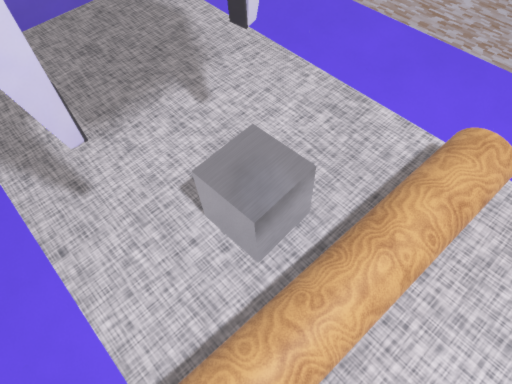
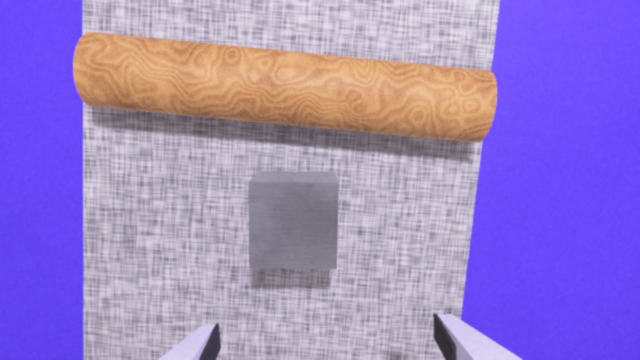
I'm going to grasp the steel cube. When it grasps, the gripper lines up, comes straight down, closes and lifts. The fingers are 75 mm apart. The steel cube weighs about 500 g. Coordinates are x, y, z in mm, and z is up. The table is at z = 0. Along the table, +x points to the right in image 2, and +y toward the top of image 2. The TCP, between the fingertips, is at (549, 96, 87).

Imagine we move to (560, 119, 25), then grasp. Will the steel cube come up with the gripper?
No.
